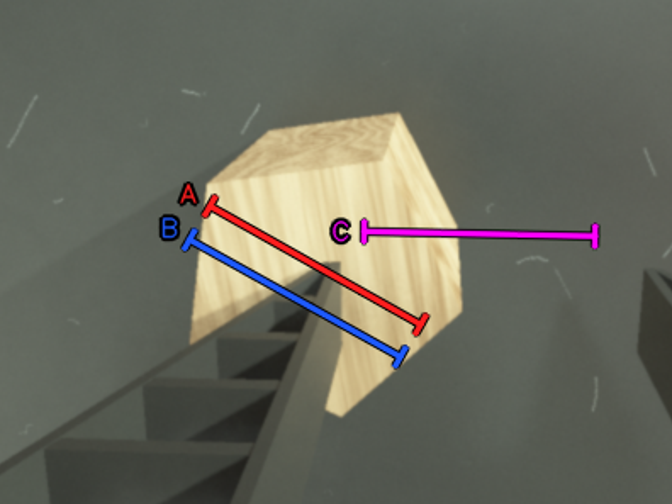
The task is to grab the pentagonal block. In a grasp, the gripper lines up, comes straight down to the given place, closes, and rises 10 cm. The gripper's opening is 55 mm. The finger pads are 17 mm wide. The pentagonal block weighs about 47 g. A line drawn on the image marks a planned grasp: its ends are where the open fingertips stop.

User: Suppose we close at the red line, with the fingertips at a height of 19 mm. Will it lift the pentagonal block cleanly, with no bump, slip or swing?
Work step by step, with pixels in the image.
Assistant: Open fingertips: [210, 206] and [420, 324]
Way in: clear.
The fingers overlap it by 24 mm from their tips.
Width at the pads: 47 mm
Once gripped, the pads press on it about 20° from head-on.
Weight: about 47 g
Center of mass: [335, 241], 8 mm horizontally from the middle of where it's gripped
The pads can hold that.
Answer: Yes
